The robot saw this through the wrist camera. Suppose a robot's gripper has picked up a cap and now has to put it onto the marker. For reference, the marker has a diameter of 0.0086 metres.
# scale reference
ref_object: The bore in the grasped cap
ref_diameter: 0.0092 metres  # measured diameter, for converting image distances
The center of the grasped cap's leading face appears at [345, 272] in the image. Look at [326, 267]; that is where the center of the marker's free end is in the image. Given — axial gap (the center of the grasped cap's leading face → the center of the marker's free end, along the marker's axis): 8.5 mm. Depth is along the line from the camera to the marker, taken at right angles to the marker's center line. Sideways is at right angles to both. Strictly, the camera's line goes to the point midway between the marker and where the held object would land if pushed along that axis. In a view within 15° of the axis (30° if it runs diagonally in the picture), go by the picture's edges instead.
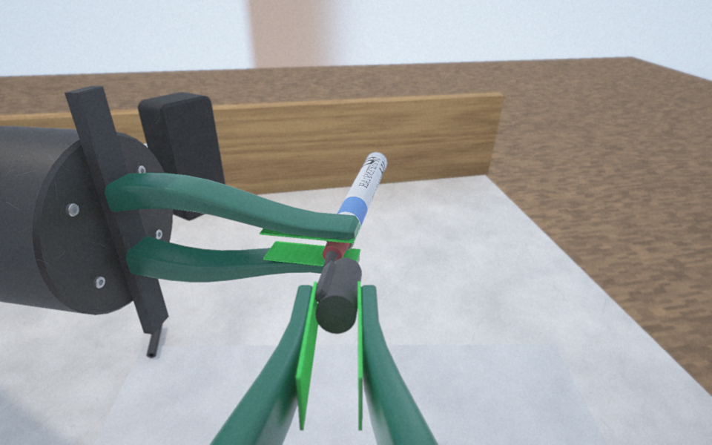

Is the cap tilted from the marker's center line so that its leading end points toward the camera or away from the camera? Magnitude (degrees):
away, 17.7 degrees

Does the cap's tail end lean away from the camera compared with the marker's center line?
no

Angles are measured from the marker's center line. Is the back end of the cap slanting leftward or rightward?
It slants rightward.

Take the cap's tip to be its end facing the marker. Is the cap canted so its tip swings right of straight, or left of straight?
Left

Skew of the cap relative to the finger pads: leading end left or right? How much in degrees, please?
right, 3.2 degrees

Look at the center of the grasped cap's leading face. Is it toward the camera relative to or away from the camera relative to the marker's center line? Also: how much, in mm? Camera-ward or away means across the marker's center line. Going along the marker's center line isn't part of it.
toward, 7.6 mm
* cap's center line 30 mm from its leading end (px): [337, 309]
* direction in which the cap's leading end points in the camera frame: [0.06, -0.22, 0.97]
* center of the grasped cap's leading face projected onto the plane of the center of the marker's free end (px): [351, 259]
